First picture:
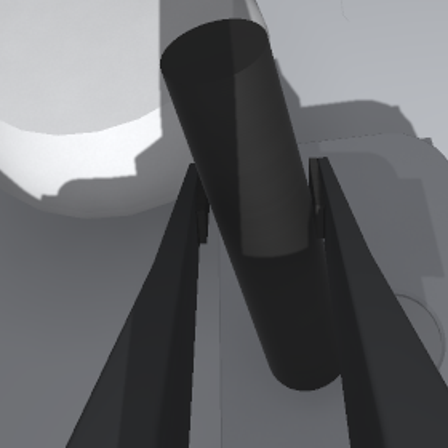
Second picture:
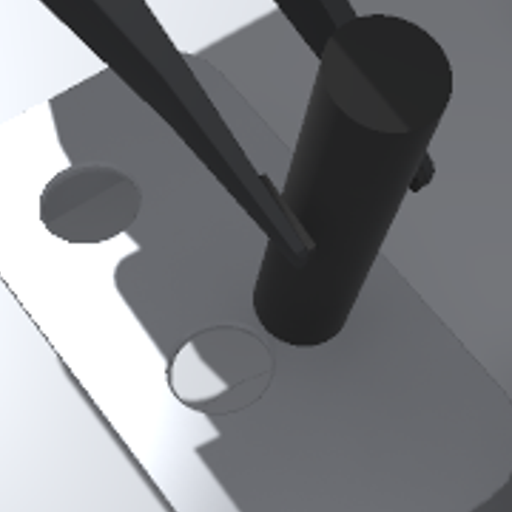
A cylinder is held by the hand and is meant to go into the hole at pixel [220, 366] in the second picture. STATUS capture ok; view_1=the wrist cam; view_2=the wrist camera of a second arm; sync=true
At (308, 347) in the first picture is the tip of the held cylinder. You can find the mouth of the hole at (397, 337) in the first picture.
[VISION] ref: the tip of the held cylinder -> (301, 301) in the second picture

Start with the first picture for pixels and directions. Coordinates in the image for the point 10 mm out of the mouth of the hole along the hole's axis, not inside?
(398, 320)
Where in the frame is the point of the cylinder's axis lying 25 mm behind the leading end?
(285, 275)
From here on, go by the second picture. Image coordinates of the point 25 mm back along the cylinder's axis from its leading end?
(321, 248)
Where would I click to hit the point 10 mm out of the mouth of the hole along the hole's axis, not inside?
(213, 340)
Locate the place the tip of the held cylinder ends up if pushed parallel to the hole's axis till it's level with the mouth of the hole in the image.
(302, 309)
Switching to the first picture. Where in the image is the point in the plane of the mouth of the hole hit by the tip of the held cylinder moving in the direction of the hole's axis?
(309, 352)
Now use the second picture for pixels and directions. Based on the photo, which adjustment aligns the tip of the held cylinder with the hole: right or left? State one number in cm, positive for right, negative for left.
-1.88
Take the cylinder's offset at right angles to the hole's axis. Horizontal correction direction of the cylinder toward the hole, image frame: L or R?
L
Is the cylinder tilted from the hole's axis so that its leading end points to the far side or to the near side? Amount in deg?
12° to the far side
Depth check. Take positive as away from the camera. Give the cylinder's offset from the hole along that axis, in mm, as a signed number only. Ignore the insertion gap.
+9.4
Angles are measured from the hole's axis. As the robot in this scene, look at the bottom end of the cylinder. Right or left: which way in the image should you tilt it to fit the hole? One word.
right
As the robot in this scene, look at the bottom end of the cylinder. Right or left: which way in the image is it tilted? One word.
left
